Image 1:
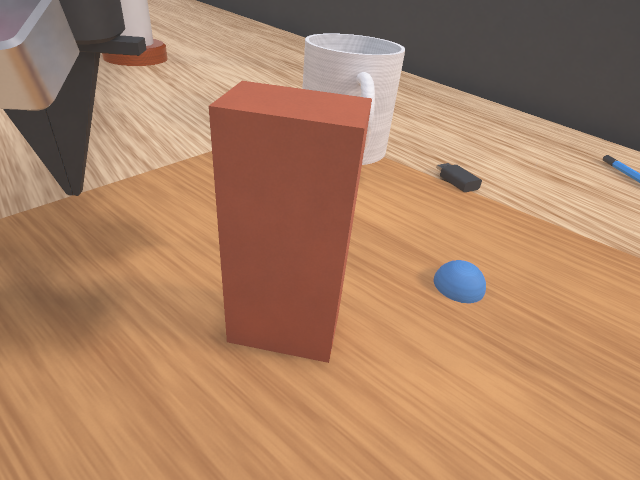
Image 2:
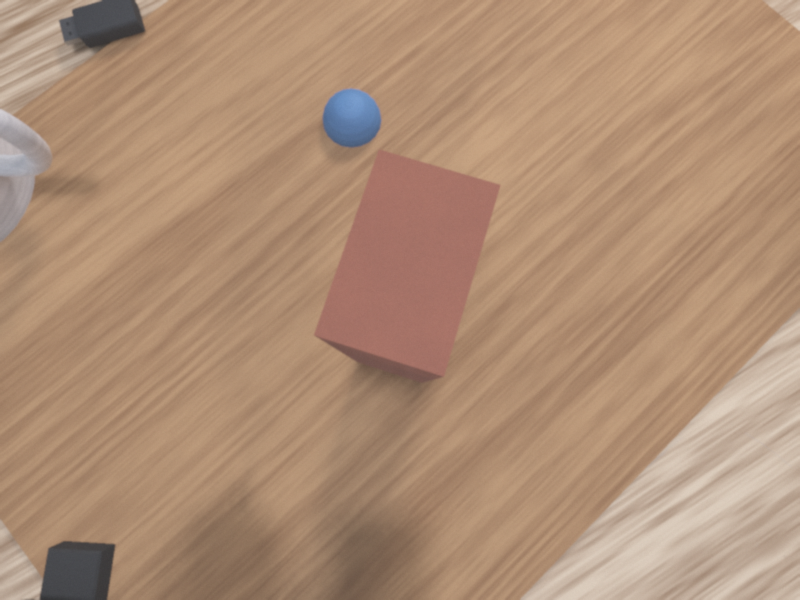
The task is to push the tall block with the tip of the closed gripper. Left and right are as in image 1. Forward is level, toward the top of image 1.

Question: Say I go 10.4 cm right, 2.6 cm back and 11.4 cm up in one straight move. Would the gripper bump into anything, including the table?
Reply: No.
